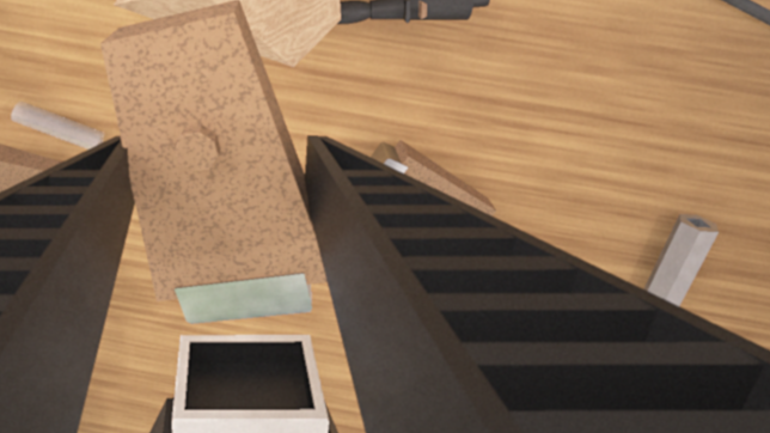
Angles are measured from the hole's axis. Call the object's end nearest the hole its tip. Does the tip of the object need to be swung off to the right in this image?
No.
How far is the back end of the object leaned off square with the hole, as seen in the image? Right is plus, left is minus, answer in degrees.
-14°
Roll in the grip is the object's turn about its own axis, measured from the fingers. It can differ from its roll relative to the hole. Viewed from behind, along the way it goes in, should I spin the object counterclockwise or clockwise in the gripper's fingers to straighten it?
counterclockwise
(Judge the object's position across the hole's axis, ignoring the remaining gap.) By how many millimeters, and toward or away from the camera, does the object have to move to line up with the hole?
0.8 mm toward the camera.
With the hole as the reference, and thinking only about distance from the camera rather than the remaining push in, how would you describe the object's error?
Further from the camera than the target
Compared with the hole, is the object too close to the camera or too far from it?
Too far
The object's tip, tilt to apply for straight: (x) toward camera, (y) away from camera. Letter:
x
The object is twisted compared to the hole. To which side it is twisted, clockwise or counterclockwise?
Clockwise
